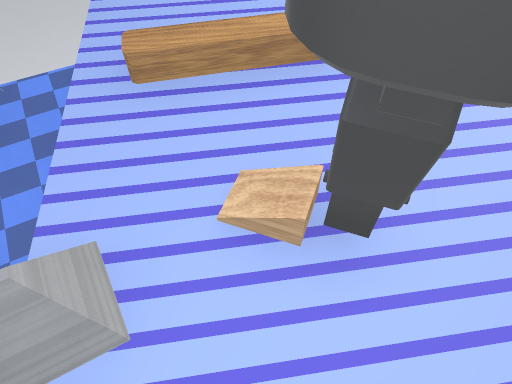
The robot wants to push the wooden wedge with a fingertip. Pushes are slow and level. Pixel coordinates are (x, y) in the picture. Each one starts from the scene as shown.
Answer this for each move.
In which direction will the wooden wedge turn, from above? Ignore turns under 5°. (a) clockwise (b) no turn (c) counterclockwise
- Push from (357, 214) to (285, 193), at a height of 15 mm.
b
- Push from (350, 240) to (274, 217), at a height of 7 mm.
a
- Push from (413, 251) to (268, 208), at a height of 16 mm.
a
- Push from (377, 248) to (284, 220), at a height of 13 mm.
a
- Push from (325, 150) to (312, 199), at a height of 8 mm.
a
